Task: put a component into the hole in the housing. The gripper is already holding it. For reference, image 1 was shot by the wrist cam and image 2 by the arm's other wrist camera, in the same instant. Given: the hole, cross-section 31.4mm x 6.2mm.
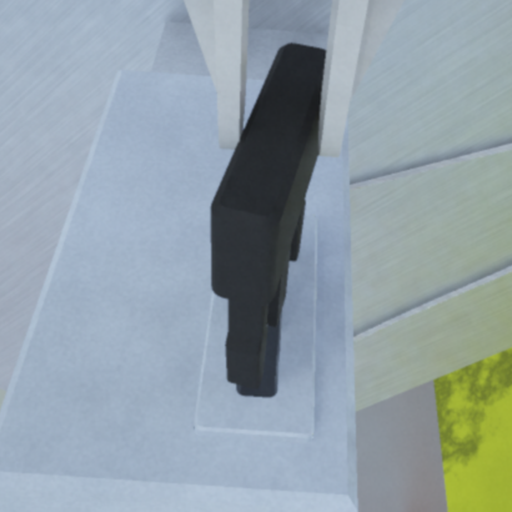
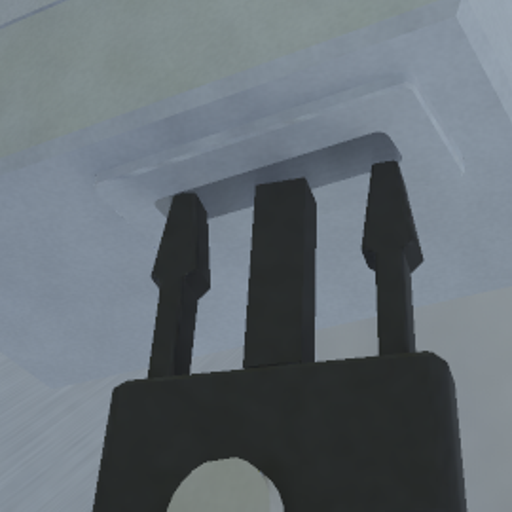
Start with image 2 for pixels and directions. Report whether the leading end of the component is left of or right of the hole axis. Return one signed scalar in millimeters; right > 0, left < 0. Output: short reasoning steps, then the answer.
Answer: Leading end at [286, 191], hole at [273, 182]
Gap along the axis ≈ 2.4 mm
Pushed straight in, it lands at [287, 175]
Its miss has a component of 13.7 px right
Scale that way ≈ 8.38 px/mm
Offset = 13.7 / 8.38 = 1.6 mm
=> +1.6
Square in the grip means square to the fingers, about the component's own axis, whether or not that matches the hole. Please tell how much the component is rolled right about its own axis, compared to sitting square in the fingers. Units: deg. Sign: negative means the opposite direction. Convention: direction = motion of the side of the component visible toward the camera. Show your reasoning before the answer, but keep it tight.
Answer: Across its leading end, its midline runs from [178, 207] to [401, 173]
Square in the fingers, that would run from [188, 219] to [394, 159]
So it's rolled about 11° right
=> +11
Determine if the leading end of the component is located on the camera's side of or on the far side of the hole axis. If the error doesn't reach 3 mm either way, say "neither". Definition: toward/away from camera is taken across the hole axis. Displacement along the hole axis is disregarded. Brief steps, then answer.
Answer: Image 2: leading end at [286, 191], hole at [273, 182]
Image 1: leading end at [266, 310], hole at [263, 307]
Let g be the gap along the axis, d the offset away from image 2's camera, and s the offset to the right in image 2
s ≈ 1.6 mm
In image 2 it looks 0.9 mm out along the axis: 0.78 g + 0.63 d - 0.01 s = 0.9
In image 1 it looks 0.5 mm across the axis (right is positive): -0.87 d - 0.5 s = 0.5
Solving: g = 2.4 mm, d = -1.5 mm
=> neither
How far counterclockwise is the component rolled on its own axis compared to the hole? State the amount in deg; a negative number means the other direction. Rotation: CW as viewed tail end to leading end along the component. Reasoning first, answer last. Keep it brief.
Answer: Across its leading end, its midline runs from [178, 207] to [401, 173]
Matched to the hole, that would run from [188, 219] to [394, 159]
So it's rolled about 11° clockwise
=> -11
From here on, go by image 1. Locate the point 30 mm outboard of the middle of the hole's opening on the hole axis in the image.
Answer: [272, 177]
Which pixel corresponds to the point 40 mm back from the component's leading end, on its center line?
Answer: [279, 119]
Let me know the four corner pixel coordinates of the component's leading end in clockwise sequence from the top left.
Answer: [272, 242], [300, 248], [258, 390], [225, 381]
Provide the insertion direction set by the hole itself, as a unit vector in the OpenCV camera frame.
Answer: [-0.06, 0.75, 0.66]
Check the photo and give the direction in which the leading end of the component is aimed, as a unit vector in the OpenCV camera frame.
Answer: [-0.06, 0.75, 0.66]
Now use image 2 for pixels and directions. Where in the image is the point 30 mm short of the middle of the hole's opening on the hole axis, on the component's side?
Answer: [260, 418]
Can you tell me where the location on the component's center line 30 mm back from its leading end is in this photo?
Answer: [276, 436]
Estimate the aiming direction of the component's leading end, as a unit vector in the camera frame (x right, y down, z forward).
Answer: [0.07, -0.73, 0.68]
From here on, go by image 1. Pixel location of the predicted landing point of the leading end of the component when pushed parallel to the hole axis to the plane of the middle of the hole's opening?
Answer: [265, 318]
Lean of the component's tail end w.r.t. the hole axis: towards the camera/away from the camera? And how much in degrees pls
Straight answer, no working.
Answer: 0°
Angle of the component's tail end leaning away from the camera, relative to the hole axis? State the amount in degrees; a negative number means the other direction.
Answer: 0
